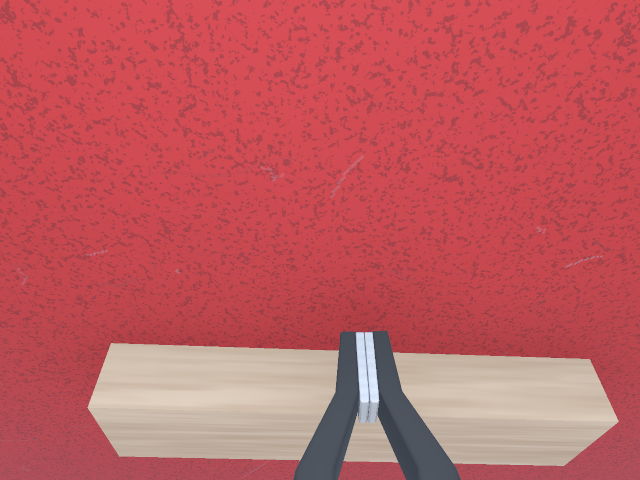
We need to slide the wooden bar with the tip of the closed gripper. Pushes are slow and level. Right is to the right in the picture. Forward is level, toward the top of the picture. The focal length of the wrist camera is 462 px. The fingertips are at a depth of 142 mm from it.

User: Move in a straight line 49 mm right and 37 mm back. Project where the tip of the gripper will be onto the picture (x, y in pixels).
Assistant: (491, 399)

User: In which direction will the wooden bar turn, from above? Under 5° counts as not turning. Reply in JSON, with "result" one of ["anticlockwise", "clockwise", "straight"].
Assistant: {"result": "clockwise"}

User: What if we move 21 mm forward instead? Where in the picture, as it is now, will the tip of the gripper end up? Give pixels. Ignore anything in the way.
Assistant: (368, 301)

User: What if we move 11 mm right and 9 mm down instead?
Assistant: (396, 318)

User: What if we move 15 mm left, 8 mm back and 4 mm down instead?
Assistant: (315, 345)

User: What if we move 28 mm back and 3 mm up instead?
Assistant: (358, 395)
